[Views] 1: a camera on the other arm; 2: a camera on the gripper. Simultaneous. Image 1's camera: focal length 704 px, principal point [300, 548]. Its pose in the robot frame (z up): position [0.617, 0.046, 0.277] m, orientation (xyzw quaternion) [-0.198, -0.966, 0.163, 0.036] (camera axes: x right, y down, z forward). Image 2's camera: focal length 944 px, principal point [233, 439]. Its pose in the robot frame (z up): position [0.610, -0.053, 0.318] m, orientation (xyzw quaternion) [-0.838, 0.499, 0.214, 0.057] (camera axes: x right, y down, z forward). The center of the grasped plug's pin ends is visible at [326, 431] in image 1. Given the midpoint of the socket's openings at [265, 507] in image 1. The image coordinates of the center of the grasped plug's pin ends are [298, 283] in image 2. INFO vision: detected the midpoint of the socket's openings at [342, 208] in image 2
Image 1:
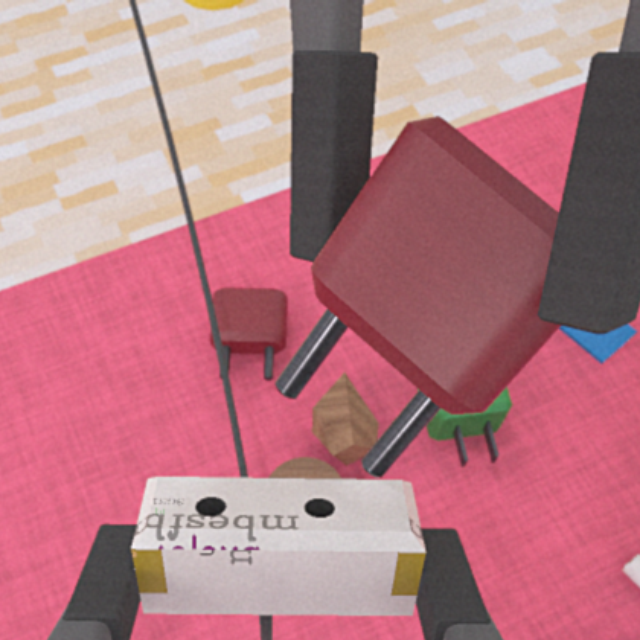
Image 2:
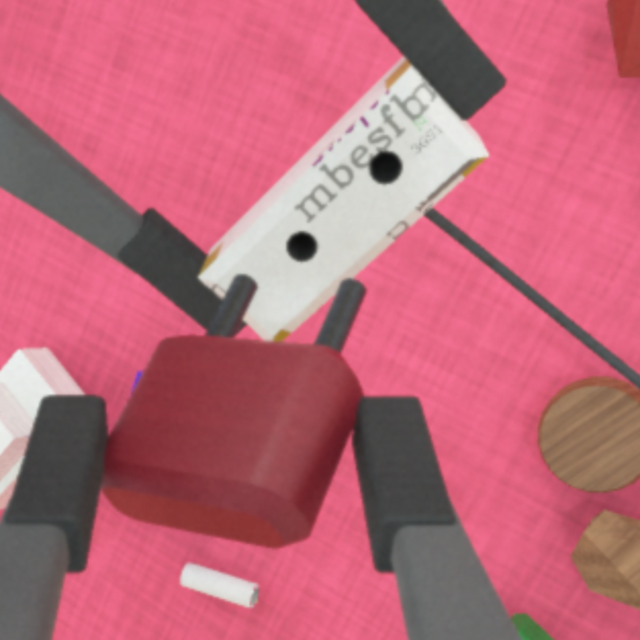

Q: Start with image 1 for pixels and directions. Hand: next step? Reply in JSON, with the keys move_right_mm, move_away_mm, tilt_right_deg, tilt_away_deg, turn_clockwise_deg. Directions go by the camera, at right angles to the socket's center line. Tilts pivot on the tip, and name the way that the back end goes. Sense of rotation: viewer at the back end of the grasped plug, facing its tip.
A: {"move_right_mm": -10.0, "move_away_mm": -1.2, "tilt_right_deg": -33, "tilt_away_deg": -10, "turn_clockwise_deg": -32}
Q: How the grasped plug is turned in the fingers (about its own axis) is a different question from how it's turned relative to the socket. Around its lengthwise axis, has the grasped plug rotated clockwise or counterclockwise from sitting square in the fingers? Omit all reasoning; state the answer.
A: counterclockwise
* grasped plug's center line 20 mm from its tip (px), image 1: [406, 328]
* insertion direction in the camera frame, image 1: [-0.03, 0.73, 0.68]
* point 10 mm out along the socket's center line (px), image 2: [341, 225]
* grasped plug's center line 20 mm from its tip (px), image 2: [252, 383]
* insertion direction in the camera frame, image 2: [0.11, -0.49, 0.87]
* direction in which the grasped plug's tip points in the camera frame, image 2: [0.38, -0.81, 0.44]
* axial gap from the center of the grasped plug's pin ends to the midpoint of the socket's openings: 15.4 mm
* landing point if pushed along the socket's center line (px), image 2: [303, 252]
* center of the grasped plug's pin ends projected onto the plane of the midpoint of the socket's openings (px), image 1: [322, 504]
